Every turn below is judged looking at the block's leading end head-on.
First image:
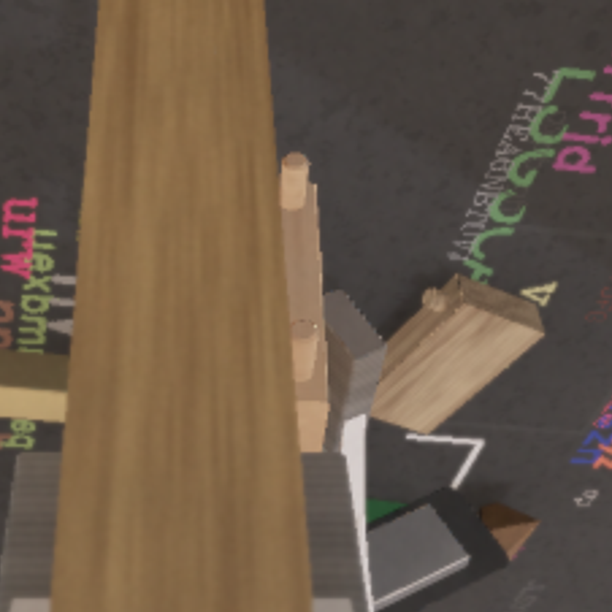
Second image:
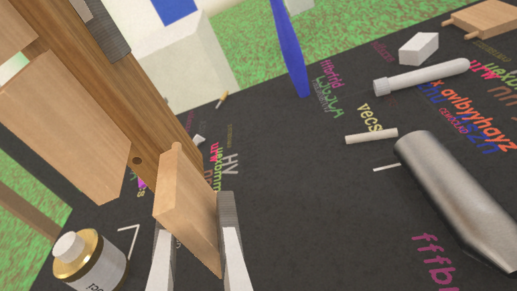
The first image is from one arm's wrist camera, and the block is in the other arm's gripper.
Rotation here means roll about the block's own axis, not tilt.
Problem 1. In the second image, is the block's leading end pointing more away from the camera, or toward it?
Away

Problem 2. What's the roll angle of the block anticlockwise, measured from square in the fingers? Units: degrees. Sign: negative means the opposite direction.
-30

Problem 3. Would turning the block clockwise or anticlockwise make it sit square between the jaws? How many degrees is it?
Anticlockwise, 30°
